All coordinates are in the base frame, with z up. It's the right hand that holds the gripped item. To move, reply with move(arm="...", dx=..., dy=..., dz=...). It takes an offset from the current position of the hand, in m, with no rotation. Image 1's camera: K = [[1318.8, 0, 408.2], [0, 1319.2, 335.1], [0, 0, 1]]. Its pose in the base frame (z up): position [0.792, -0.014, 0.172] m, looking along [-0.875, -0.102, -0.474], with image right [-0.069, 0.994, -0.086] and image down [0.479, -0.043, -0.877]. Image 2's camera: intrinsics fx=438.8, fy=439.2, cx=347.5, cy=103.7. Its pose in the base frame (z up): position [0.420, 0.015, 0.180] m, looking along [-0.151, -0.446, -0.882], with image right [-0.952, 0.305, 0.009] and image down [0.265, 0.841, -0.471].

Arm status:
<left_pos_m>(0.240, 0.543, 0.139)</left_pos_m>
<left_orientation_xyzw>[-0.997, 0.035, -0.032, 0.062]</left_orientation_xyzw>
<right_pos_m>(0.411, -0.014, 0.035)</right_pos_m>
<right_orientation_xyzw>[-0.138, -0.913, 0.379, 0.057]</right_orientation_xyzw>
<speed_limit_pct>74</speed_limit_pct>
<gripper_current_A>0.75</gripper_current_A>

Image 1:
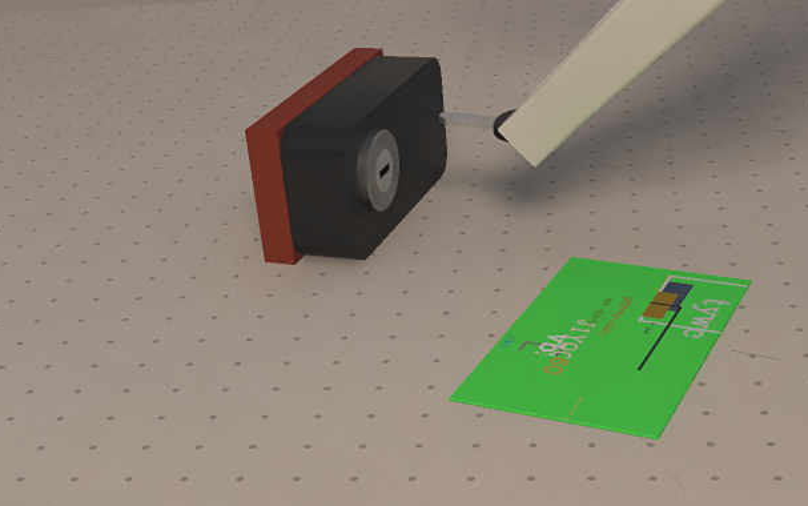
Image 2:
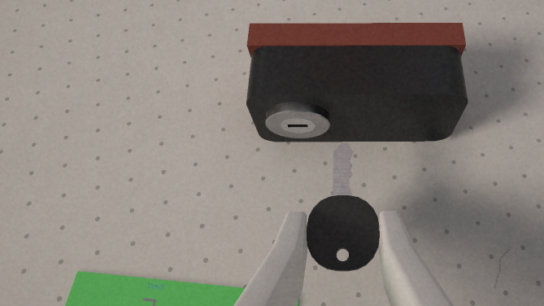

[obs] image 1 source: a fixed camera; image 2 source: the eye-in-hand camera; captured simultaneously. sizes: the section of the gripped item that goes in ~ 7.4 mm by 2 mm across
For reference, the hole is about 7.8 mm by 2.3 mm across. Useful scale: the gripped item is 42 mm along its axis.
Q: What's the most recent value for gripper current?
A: 0.75 A
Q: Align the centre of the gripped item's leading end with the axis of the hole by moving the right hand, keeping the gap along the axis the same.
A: move(arm="right", dx=0.017, dy=-0.005, dz=-0.011)
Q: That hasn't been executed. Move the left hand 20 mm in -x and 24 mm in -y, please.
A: move(arm="left", dx=-0.020, dy=-0.024, dz=0.000)
